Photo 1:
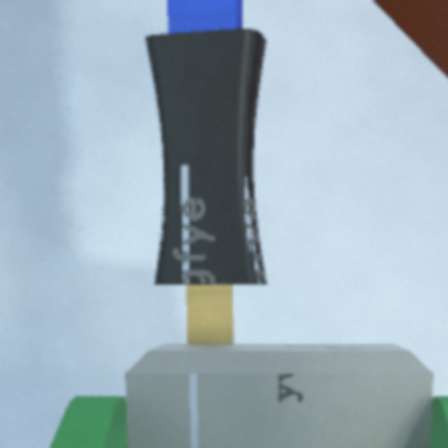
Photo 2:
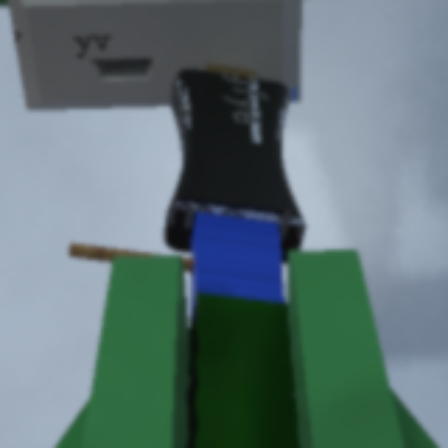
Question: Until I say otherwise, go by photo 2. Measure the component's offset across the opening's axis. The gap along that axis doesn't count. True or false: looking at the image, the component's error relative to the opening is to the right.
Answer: True
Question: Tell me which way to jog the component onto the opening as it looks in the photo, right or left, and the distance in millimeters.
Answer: Left, 11 millimeters
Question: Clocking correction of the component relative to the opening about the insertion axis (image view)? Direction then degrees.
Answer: CCW 11 deg
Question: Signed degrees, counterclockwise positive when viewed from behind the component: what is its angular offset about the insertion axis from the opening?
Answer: -11
